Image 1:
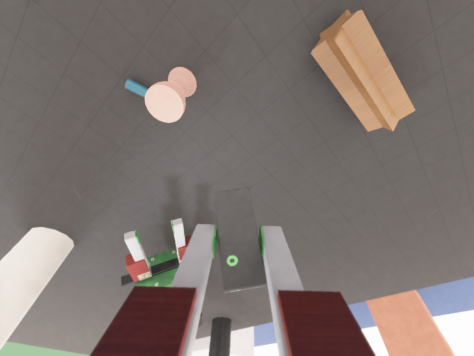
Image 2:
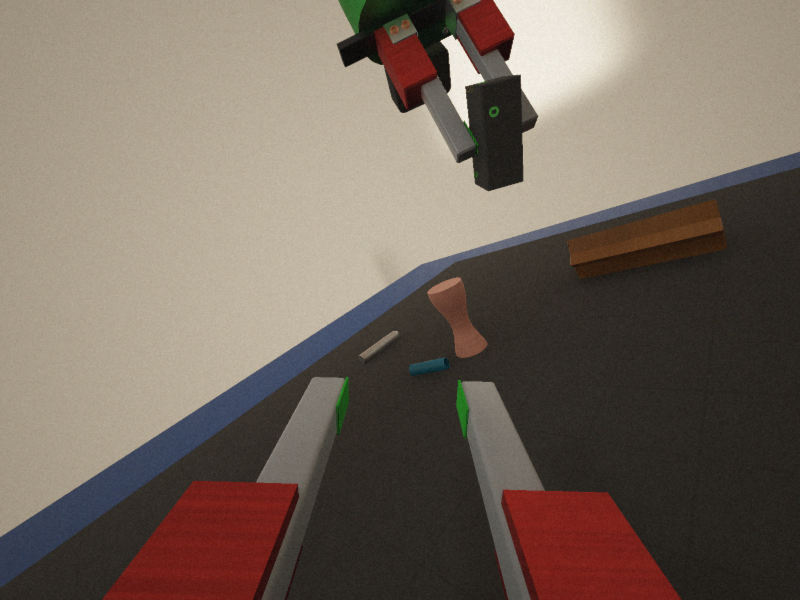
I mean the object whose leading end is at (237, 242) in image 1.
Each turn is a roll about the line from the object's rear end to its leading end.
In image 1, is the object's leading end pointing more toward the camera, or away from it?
Away
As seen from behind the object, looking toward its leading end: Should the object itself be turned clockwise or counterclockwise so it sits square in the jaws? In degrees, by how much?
9.7 deg clockwise
